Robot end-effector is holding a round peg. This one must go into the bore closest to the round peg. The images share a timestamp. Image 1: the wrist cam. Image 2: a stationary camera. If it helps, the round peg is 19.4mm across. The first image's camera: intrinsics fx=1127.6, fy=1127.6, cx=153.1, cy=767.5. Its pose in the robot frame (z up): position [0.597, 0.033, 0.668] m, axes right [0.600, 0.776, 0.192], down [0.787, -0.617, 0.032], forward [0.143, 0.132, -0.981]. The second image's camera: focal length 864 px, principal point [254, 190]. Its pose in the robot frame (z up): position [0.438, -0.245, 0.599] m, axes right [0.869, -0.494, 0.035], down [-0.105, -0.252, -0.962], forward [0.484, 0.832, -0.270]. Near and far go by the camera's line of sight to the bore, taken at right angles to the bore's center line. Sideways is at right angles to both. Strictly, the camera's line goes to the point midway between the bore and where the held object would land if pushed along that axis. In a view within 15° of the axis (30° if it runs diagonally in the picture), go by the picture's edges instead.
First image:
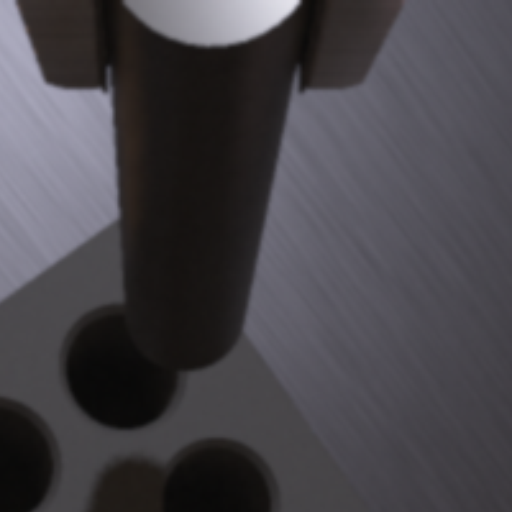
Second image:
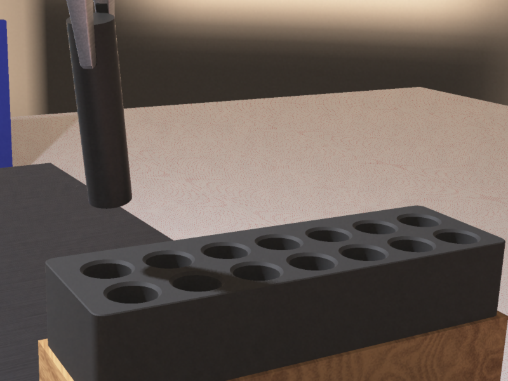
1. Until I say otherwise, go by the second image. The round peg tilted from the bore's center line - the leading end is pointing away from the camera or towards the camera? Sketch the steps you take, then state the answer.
If it were straight, the round peg would be seen about 74° from end-on
It's seen about 64° from end-on
Its top leans 74 - 64 = 10° towards the camera, so its leading end points away from the camera
So: away
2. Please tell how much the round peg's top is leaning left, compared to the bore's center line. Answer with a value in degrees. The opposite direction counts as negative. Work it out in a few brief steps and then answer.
Leading end at [110, 198]
50 mm back along its center line: [98, 92]
If it were straight, that would be at [109, 87]
The difference has a component of 10.6 px left
At about 2.39 px/mm, that's 10.6 / 2.39 = 4.4 mm
Its top leans asin(4.4 / 50) = 5° that way, so its leading end points right
So: 5
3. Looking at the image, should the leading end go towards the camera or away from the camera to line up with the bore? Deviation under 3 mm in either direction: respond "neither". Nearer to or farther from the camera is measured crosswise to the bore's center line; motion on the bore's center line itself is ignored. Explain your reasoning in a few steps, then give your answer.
The second image: leading end at [110, 198], bore at [107, 268]
The first image: leading end at [185, 311], bore at [123, 369]
Let g be the gap along the axis, d the offset away from the second image's camera, and s the offset to the right in the second image
s ≈ 1.6 mm
In the second image it looks 31.1 mm out along the axis: 0.93 g + 0.36 d = 31.1
In the first image it looks 4.2 mm across the axis (right is positive): 0.7 d + 0.71 s = 4.2
Solving: g = 31.7 mm, d = 4.4 mm
So: towards
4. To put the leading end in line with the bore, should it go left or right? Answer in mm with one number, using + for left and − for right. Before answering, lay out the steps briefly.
Leading end at [110, 198], bore at [107, 268]
Gap along the axis ≈ 31.6 mm
Pushed straight in, it lands at [111, 265]
Its miss has a component of 3.6 px right
Scale that way ≈ 2.24 px/mm
Offset = 3.6 / 2.24 = 1.6 mm
So: 1.6
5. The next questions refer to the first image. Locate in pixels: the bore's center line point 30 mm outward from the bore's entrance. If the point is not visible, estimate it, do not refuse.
[154, 311]
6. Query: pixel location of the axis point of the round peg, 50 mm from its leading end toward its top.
[197, 136]
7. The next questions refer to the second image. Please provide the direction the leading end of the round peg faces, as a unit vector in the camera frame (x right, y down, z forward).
[0.03, 0.90, 0.44]
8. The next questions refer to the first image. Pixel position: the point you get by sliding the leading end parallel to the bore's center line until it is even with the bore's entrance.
[148, 372]
